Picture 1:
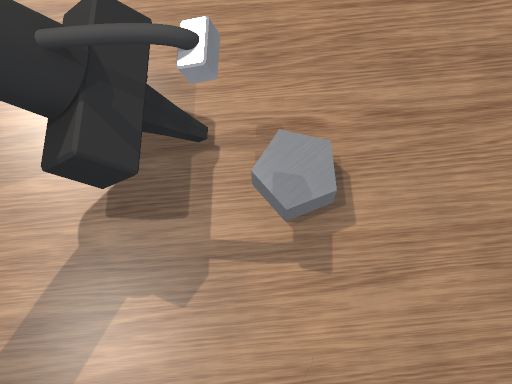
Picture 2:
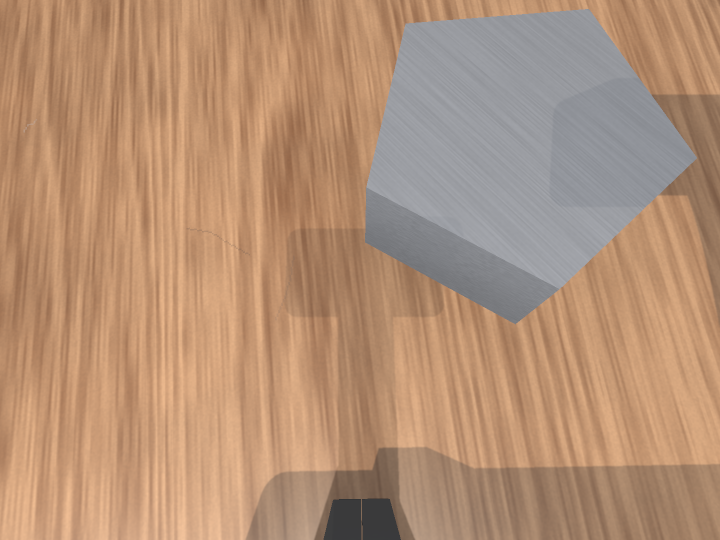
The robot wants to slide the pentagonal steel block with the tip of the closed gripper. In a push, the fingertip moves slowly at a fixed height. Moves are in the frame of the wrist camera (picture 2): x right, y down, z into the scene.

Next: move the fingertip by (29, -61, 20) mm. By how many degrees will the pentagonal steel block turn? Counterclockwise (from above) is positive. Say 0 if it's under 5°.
0

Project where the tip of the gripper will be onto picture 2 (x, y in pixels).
(473, 236)

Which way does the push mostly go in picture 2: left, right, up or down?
up

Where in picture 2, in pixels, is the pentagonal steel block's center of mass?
(504, 162)

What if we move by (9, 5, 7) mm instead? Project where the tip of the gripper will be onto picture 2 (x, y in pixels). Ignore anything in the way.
(401, 520)

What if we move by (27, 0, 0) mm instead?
(484, 514)
